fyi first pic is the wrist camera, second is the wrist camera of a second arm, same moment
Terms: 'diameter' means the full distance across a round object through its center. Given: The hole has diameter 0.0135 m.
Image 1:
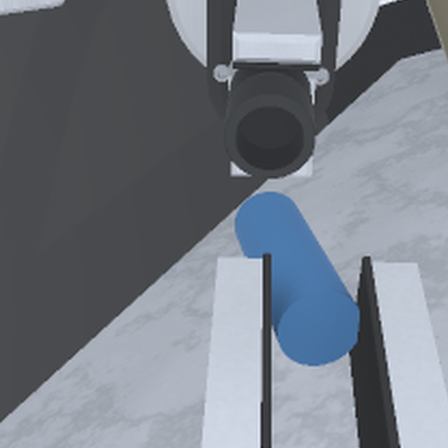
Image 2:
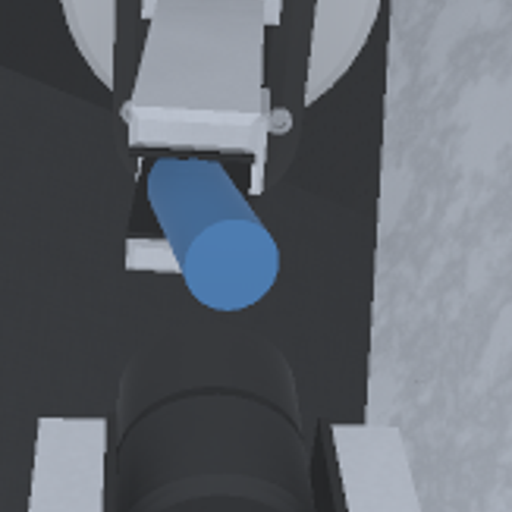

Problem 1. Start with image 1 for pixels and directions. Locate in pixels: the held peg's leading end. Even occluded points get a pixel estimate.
(267, 223)
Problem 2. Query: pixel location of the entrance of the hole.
(269, 138)
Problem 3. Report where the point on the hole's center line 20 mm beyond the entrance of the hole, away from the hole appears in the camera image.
(269, 188)
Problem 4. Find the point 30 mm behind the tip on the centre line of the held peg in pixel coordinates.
(311, 311)
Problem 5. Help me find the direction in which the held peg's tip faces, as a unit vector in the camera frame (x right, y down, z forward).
[-0.18, -0.44, 0.88]
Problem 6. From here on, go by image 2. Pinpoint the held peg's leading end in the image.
(231, 265)
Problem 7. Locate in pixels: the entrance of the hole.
(206, 392)
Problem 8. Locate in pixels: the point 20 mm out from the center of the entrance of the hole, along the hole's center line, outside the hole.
(199, 288)
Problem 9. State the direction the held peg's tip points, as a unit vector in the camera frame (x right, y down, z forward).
[0.10, 0.46, -0.88]
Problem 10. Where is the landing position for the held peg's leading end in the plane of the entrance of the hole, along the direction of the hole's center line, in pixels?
(245, 392)
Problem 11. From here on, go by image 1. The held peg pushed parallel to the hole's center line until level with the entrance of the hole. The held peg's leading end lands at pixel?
(268, 157)
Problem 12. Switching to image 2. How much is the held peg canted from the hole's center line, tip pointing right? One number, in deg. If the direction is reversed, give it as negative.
+9
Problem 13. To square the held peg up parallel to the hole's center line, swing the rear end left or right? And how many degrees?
Right, 9°
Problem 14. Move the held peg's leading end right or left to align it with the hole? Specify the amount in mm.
Left, 4.0 mm
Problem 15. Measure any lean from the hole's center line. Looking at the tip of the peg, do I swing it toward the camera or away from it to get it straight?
Away
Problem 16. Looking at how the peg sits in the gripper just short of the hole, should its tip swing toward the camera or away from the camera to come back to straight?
Its tip should swing 10° away from the camera.
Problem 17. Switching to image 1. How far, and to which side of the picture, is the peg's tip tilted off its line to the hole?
12° to the left
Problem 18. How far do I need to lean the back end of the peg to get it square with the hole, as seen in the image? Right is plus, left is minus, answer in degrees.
-12°
